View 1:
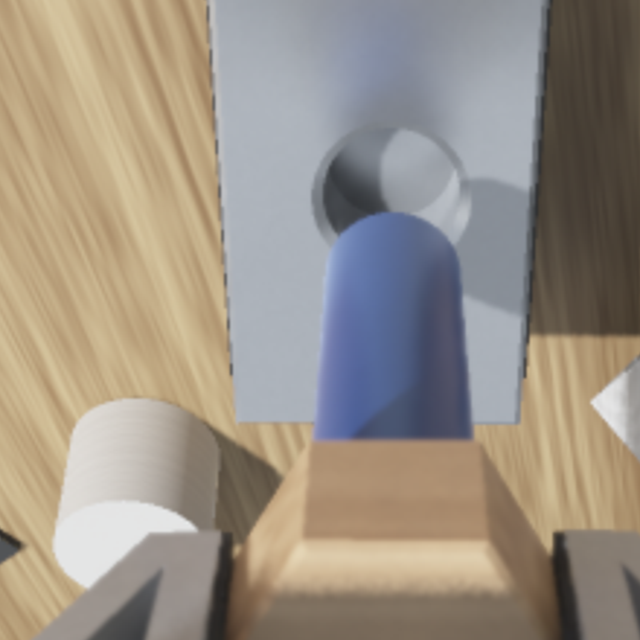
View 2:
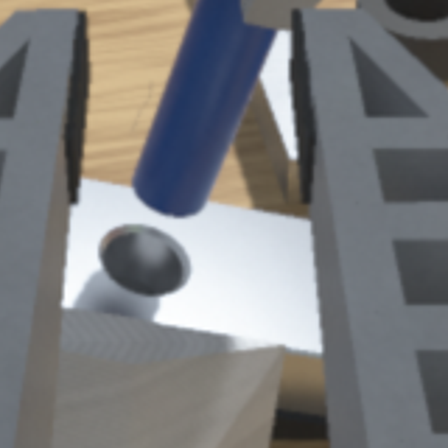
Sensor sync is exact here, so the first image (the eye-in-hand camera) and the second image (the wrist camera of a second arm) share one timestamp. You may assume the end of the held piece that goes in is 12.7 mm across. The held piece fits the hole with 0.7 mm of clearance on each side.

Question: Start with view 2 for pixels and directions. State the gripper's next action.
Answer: It's lined up and straight, so guide it straight in.
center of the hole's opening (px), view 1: [391, 200]
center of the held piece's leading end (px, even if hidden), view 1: [393, 274]
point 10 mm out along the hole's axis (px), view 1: [391, 241]
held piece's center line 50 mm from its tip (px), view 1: [393, 590]
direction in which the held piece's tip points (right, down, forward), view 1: [-0.01, -0.62, 0.78]
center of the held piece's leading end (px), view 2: [168, 192]
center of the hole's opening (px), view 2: [144, 259]
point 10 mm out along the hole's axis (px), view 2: [161, 218]
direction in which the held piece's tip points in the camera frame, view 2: [-0.28, 0.73, 0.62]
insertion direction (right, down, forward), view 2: [-0.29, 0.73, 0.62]
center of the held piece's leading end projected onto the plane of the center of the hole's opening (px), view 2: [141, 259]
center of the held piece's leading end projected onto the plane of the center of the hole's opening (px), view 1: [392, 205]
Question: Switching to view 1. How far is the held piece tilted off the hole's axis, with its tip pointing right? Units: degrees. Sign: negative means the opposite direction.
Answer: 0.0
